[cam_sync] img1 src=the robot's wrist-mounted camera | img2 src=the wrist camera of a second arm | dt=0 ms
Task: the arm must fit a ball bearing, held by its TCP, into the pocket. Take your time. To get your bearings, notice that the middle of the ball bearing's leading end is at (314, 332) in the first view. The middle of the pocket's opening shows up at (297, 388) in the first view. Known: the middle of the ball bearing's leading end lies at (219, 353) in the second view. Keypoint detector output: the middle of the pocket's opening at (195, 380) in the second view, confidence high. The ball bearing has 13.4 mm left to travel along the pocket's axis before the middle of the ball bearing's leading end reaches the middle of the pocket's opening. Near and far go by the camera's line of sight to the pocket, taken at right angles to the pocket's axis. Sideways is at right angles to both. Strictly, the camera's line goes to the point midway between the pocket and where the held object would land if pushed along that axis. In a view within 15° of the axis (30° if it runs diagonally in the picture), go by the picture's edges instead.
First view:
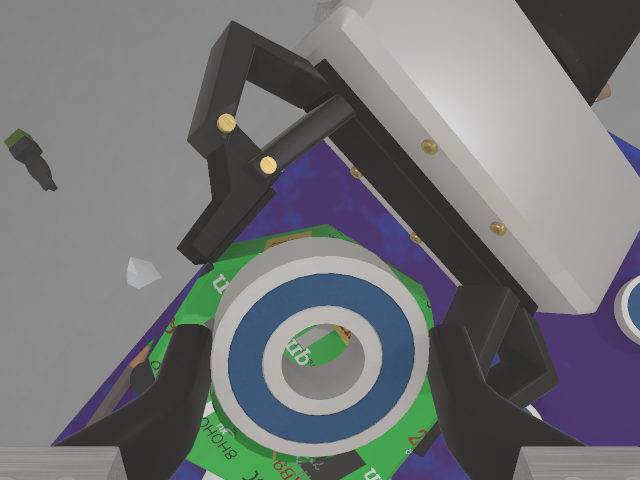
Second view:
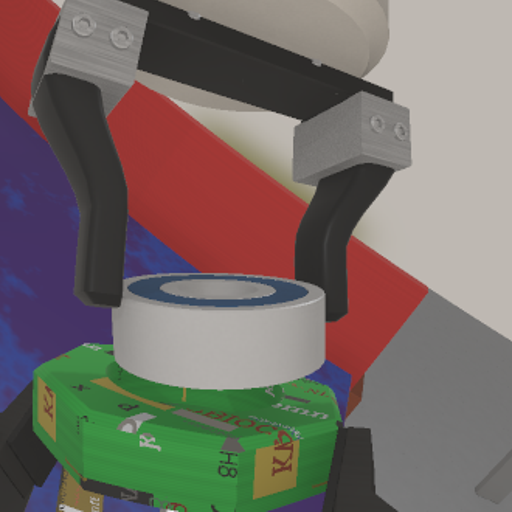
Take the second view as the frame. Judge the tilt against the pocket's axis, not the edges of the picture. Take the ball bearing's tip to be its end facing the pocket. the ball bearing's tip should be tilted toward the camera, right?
yes
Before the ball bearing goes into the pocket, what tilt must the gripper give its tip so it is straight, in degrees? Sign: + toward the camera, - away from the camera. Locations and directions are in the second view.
+3.5°
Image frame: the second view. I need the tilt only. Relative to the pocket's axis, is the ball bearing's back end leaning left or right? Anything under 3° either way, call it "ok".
Left
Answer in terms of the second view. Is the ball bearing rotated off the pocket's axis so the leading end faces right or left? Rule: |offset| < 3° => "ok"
Right
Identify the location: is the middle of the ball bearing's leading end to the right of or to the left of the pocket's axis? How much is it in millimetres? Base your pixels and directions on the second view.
Right, 5.3 mm
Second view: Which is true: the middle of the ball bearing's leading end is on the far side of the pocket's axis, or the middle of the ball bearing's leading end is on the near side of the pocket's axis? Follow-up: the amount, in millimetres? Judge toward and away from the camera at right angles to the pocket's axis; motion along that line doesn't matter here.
Near side, 22.6 mm
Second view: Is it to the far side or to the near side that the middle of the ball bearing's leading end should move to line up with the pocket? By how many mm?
Far side, 22.6 mm
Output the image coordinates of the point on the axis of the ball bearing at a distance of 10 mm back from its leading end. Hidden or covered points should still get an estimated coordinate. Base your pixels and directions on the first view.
(320, 352)
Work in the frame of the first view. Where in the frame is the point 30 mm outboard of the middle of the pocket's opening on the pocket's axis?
(291, 462)
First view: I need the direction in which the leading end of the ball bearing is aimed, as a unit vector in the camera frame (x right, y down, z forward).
[-0.14, -0.27, 0.95]
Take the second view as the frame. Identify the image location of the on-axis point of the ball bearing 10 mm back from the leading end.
(218, 309)
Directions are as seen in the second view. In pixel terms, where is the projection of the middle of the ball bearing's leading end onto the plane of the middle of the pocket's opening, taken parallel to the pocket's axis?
(215, 411)
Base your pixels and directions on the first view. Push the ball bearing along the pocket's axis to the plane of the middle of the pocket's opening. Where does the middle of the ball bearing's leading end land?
(314, 309)
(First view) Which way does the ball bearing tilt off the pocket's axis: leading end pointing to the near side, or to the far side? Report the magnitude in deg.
Far side, 0.5°
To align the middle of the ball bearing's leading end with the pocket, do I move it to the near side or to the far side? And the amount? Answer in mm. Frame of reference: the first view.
Far side, 23.0 mm
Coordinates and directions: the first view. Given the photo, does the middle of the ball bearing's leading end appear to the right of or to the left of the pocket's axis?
Right
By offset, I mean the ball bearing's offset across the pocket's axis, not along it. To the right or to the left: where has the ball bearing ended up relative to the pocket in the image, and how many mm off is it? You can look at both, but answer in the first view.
To the right, 3.5 mm
